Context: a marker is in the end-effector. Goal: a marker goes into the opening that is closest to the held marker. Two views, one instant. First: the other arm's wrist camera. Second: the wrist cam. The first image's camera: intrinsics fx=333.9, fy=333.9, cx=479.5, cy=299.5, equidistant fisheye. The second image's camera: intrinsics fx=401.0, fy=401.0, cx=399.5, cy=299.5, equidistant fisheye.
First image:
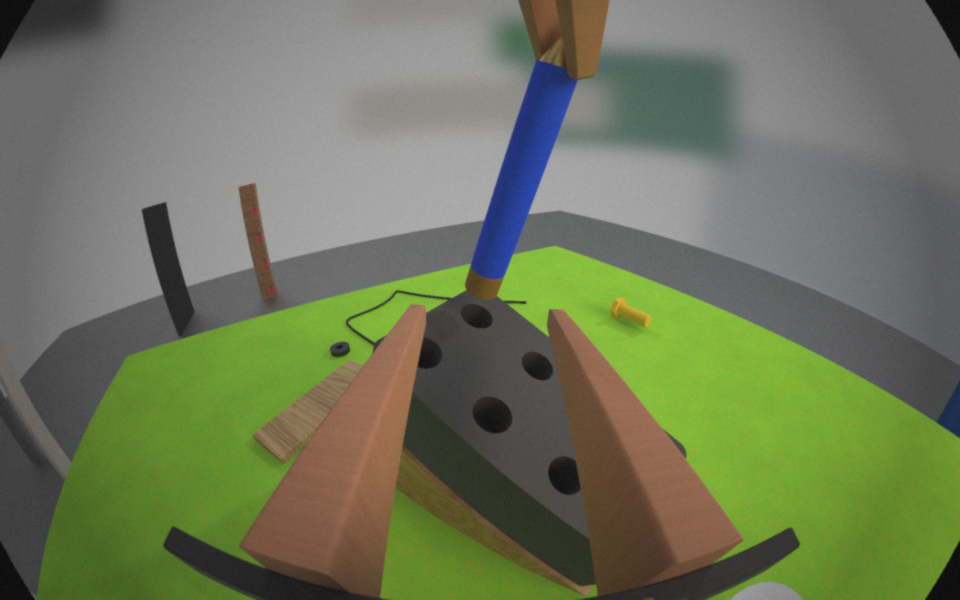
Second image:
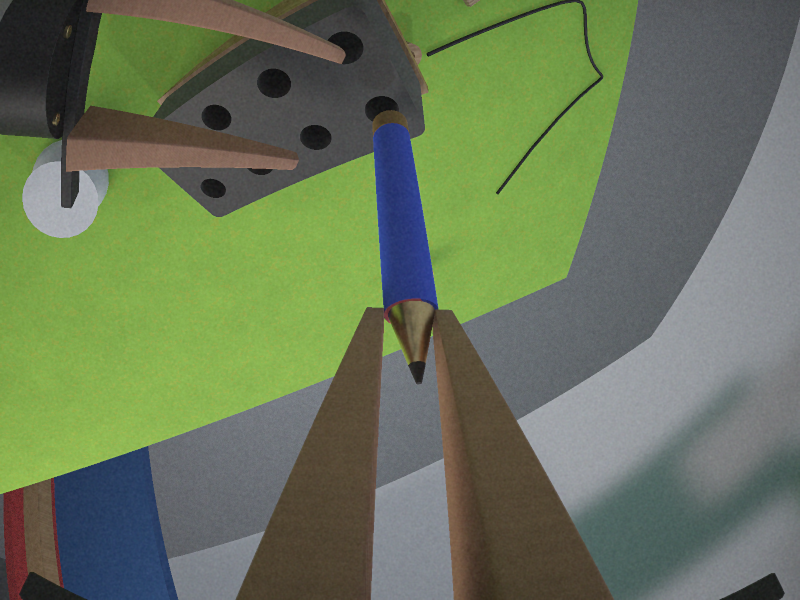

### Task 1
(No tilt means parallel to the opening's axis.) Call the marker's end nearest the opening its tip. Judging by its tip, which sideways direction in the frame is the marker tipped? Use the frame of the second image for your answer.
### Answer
Left

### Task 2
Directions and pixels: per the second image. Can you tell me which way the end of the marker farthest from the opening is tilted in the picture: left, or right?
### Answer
Right

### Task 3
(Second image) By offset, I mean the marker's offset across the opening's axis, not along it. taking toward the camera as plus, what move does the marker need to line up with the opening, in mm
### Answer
-1 mm

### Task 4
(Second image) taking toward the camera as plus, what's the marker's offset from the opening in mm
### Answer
+1 mm

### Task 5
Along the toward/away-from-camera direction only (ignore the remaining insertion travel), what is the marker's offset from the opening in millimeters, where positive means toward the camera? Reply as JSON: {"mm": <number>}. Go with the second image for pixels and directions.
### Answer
{"mm": 1}

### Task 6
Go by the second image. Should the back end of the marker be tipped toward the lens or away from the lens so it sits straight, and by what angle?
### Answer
Away from the lens, 3°

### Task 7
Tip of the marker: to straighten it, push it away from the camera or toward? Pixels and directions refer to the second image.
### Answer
Toward

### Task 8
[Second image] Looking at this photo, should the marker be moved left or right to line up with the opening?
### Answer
It should be moved left.

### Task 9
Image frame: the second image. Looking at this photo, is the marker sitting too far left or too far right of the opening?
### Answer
It's sitting too far right.

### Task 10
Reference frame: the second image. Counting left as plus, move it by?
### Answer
4 mm
